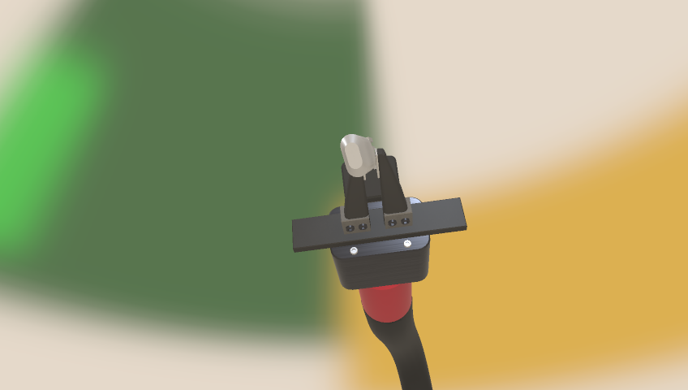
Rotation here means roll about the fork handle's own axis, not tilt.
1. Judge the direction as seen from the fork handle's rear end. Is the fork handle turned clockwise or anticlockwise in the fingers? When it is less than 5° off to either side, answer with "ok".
Clockwise
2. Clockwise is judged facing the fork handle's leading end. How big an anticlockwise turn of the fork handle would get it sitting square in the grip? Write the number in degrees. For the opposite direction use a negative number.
-9
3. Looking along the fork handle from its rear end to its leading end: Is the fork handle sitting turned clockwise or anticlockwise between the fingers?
Clockwise
